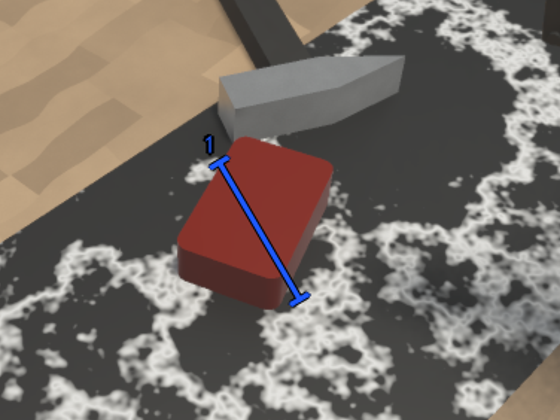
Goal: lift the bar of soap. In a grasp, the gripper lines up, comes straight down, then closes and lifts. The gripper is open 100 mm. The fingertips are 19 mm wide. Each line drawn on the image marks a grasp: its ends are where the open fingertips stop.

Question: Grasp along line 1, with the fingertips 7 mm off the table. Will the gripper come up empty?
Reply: No.
